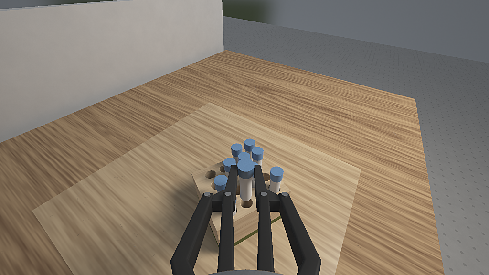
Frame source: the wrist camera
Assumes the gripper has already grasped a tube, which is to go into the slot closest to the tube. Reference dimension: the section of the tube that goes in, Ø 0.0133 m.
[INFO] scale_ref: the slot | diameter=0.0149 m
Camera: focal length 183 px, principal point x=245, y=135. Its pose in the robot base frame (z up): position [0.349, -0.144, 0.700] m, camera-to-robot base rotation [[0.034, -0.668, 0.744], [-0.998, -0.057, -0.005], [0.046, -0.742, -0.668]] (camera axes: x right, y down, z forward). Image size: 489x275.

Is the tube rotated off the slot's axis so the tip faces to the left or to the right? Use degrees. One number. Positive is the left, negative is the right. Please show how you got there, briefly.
Tip at x=245, y=196
50 mm back along its center line: x=245, y=170
If it were straight, that would be at x=245, y=166
The difference has a component of 0.2 px to the right
At about 1.01 px/mm, that's 0.2 / 1.01 = 0.2 mm
Its tail end leans asin(0.2 / 50) = 0° that way
=> 0
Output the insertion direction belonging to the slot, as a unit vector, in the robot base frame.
[-0.08, -0.05, -1.00]
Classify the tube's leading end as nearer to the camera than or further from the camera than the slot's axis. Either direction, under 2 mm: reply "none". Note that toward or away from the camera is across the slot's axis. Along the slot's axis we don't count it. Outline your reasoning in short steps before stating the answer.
Tip at x=245, y=196, slot at x=246, y=202
Gap along the axis ≈ 17.9 mm
Pushed straight in, it lands at x=245, y=204
Its miss has a component of 2.5 px nearer to the camera
Scale that way ≈ 0.73 px/mm
Offset = 2.5 / 0.73 = 3.4 mm
=> nearer
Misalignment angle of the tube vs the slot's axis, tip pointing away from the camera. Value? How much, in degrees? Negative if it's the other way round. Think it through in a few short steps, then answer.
Tip at x=245, y=196
50 mm back along its center line: x=245, y=170
If it were straight, that would be at x=245, y=166
The difference has a component of 4.0 px nearer to the camera
At about 0.75 px/mm, that's 4.0 / 0.75 = 5.3 mm
Its tail end leans asin(5.3 / 50) = 6° that way, so its tip points further from the camera
=> +6
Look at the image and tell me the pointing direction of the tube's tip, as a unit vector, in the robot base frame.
[0.02, -0.04, -1.00]
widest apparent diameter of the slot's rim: 12 px
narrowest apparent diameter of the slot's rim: 11 px
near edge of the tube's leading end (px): x=245, y=201
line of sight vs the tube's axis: 29°
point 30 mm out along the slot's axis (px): x=246, y=187
